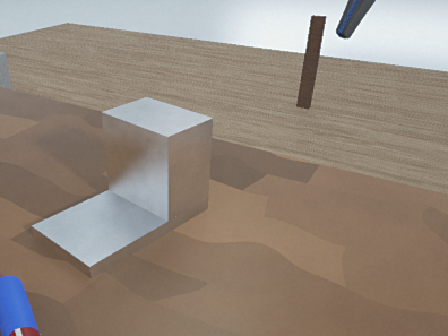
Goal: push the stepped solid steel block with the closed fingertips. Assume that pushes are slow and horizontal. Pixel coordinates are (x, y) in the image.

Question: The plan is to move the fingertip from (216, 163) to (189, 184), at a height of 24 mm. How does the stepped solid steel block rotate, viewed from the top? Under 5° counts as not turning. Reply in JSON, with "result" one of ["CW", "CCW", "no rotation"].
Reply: {"result": "CW"}
